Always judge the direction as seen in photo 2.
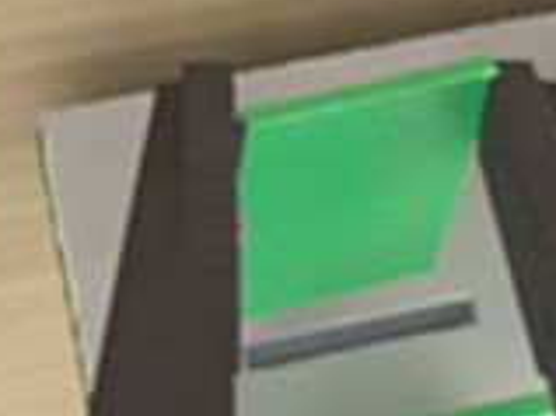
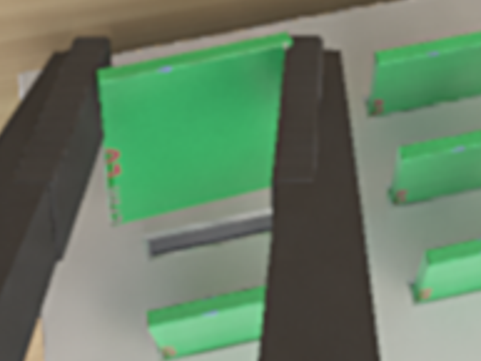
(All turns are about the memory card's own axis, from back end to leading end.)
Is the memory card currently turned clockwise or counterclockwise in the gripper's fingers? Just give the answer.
Counterclockwise
